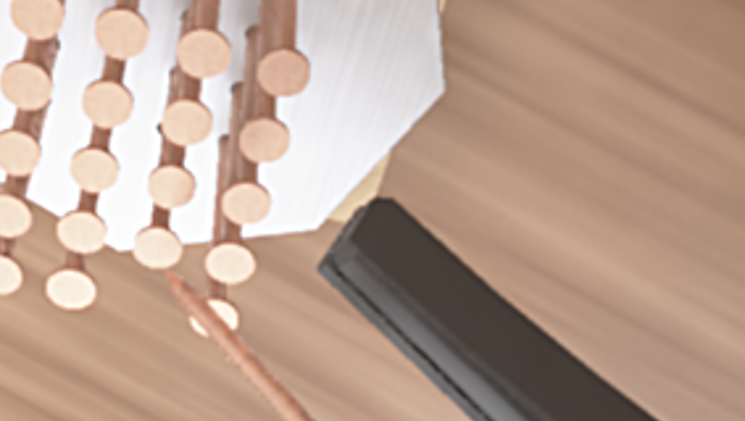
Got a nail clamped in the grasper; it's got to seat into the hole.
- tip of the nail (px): (165,271)
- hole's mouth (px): (166,128)
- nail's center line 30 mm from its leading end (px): (296,417)
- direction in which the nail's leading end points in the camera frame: [-0.58, -0.62, 0.52]
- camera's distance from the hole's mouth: 23.1 cm
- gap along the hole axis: 45.3 mm
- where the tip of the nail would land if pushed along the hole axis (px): (187,87)
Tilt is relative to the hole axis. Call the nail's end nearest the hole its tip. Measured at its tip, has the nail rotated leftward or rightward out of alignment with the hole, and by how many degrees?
Leftward, 35°
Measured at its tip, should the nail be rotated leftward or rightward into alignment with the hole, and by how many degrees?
Rightward, 35°
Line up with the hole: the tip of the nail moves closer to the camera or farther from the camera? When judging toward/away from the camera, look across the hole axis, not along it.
farther
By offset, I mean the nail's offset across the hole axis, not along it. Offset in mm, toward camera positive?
7.7 mm
